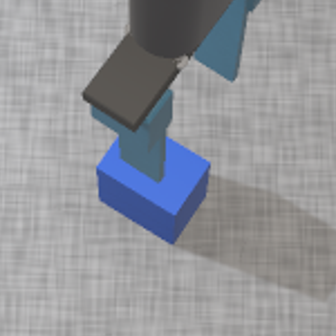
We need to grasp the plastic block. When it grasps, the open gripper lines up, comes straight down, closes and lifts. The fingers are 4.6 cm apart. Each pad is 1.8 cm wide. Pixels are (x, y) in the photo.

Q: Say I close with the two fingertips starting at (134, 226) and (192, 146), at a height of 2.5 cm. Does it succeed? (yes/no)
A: yes
